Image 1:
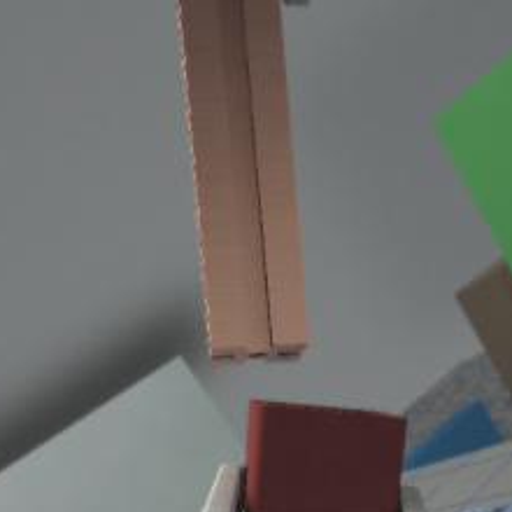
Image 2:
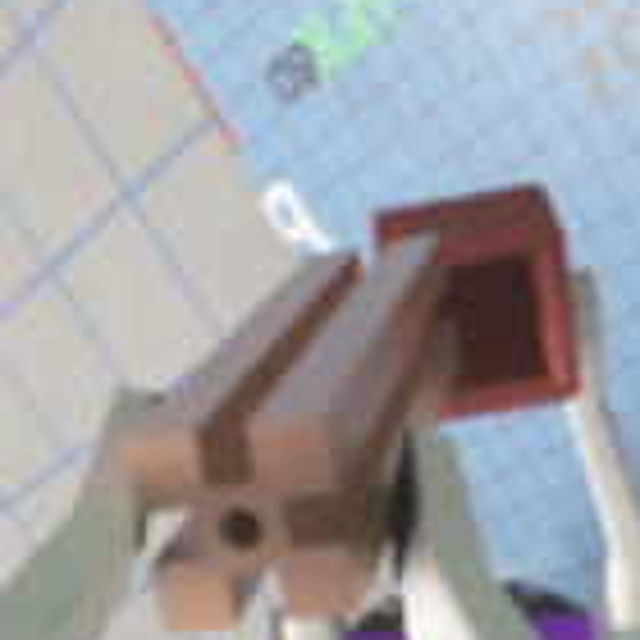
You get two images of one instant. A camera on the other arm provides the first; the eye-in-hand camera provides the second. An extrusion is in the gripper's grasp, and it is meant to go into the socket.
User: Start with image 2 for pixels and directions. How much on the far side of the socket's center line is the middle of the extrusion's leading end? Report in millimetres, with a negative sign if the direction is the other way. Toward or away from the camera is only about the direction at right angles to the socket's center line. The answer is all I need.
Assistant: -10
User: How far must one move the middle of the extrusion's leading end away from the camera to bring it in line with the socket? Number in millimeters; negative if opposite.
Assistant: 10
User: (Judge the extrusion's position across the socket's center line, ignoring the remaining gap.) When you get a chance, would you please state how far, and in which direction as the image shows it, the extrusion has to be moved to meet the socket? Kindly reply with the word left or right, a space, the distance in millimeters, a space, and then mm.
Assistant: right 14 mm
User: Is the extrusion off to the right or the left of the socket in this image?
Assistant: The left
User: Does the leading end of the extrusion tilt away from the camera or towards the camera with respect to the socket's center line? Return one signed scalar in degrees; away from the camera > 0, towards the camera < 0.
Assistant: 10
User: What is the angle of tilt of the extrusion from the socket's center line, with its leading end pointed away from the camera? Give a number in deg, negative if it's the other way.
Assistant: 10
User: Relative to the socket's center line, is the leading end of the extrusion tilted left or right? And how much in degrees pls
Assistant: 9° right
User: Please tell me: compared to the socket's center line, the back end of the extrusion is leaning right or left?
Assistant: left
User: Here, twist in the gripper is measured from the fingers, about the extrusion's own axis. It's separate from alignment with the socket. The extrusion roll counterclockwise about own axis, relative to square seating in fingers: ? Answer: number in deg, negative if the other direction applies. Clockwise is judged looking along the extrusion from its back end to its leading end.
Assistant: 20
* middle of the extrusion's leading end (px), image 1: (257, 355)
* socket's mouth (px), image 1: (323, 408)
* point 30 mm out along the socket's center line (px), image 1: (337, 258)
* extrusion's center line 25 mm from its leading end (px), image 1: (246, 237)
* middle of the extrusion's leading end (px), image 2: (386, 309)
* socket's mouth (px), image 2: (480, 329)
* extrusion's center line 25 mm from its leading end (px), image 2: (360, 347)
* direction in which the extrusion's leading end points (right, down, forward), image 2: [0.15, -0.38, 0.91]
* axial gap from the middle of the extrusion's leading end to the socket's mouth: 10 mm
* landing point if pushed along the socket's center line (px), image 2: (383, 287)
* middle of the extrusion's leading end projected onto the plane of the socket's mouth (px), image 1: (254, 400)
